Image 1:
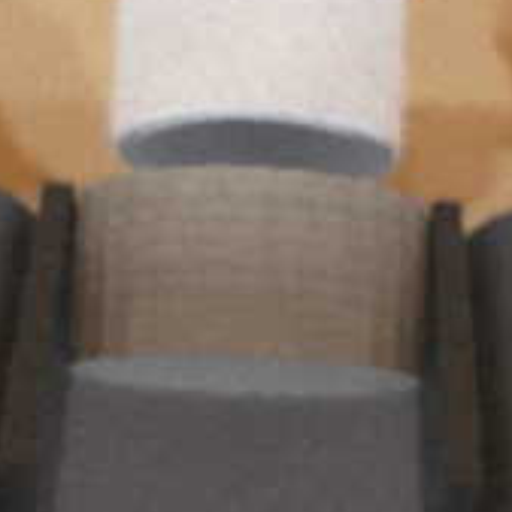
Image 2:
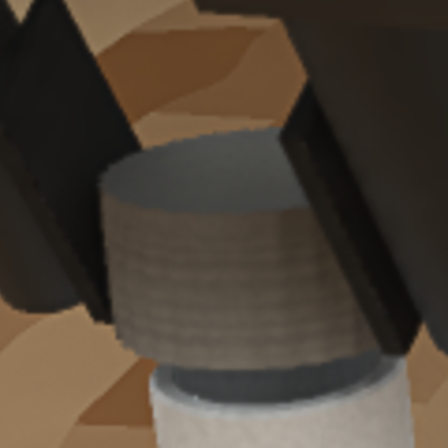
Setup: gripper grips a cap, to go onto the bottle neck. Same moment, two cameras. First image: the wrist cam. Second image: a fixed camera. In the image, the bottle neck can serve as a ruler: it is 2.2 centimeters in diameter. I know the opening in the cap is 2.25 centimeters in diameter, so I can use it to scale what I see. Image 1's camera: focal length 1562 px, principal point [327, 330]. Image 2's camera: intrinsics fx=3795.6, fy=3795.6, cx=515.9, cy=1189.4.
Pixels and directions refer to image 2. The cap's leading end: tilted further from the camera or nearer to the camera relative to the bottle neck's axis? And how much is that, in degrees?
nearer, 3°

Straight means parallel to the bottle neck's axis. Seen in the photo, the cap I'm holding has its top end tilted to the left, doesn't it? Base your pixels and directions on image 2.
No
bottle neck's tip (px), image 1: [255, 158]
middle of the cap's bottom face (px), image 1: [253, 208]
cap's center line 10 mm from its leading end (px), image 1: [247, 339]
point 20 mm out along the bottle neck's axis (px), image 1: [244, 418]
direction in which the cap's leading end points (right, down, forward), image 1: [0.04, -0.99, 0.14]
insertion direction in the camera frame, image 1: [0.03, -0.98, 0.20]
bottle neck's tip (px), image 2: [276, 364]
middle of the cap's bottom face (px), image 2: [270, 320]
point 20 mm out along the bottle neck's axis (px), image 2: [248, 133]
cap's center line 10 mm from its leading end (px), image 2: [259, 203]
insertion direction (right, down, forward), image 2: [0.08, 0.83, 0.55]
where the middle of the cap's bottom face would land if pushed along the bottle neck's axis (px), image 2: [275, 365]
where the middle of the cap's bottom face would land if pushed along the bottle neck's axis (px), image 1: [255, 157]
